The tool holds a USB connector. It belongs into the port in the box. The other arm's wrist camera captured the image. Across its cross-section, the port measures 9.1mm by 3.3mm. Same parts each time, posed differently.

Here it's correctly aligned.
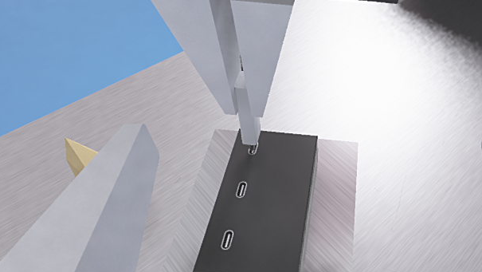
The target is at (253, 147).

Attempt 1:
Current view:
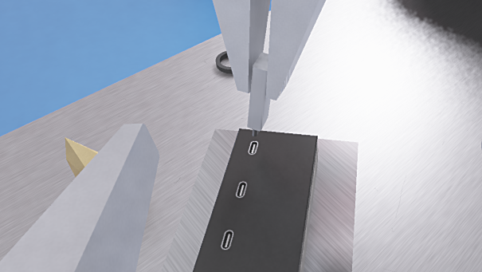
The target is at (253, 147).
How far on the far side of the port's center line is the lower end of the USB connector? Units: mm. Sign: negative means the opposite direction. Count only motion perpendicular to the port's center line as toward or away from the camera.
0
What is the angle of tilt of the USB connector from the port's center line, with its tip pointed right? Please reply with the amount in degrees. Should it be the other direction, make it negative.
-9
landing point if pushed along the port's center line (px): (258, 146)

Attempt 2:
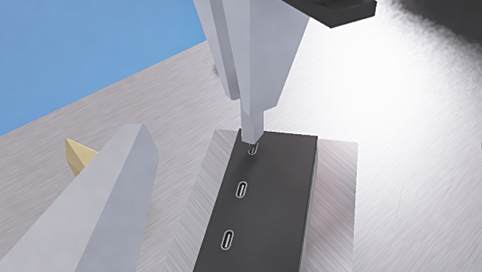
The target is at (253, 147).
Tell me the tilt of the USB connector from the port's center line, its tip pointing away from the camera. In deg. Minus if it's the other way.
-7
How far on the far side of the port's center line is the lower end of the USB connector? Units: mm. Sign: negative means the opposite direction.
0
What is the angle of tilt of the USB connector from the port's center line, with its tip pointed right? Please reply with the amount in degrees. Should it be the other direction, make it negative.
-4
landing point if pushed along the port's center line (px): (253, 147)

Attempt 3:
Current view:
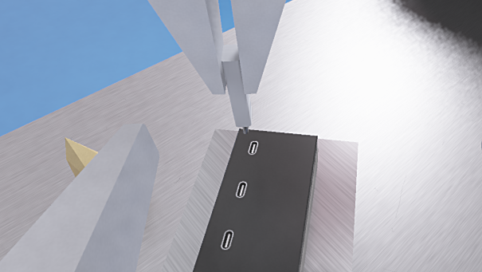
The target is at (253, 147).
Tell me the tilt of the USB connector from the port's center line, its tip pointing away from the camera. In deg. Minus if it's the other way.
-2
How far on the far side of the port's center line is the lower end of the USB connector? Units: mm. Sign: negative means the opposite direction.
-5
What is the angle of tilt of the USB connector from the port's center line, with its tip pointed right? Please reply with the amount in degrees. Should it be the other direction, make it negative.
3
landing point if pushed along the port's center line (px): (249, 154)

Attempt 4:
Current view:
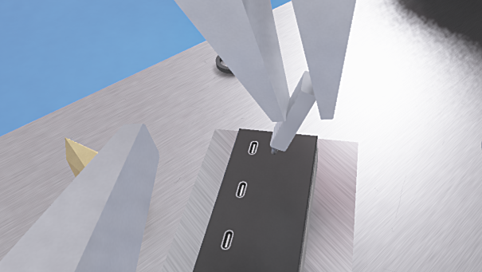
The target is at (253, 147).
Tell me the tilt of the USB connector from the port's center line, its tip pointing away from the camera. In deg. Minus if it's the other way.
8
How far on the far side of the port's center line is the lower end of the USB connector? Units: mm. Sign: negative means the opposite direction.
-24
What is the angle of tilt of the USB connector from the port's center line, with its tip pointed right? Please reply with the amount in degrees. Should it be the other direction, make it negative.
-20
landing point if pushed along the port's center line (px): (276, 179)

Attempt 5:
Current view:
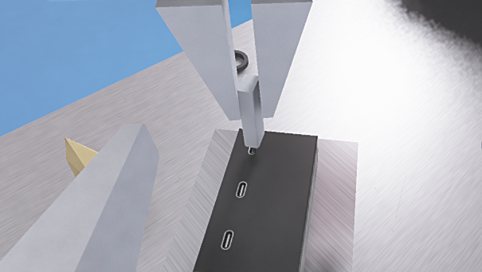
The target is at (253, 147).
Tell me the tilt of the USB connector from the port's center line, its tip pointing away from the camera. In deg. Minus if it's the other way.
0
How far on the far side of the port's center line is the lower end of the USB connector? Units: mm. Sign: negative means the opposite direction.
-1
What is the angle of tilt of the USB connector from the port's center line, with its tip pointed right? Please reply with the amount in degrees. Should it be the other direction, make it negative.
0
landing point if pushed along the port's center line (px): (256, 148)

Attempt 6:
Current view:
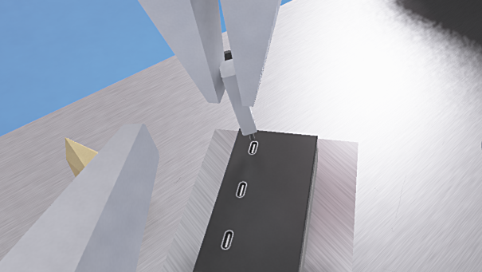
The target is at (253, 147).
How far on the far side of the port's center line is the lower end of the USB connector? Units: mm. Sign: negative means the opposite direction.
2
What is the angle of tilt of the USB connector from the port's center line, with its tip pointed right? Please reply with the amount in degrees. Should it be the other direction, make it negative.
8
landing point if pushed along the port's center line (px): (252, 144)

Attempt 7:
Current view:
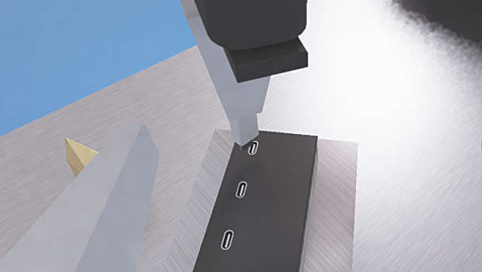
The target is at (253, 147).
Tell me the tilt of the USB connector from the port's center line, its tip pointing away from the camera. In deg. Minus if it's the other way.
-3
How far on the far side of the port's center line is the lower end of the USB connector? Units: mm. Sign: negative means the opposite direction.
-5
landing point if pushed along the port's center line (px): (248, 155)
